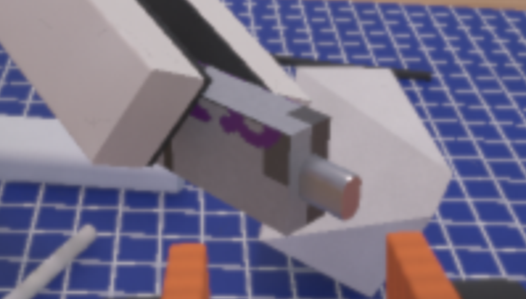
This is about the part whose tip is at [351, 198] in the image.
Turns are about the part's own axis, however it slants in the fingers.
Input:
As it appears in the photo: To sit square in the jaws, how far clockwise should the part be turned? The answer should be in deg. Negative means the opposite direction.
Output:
25.2
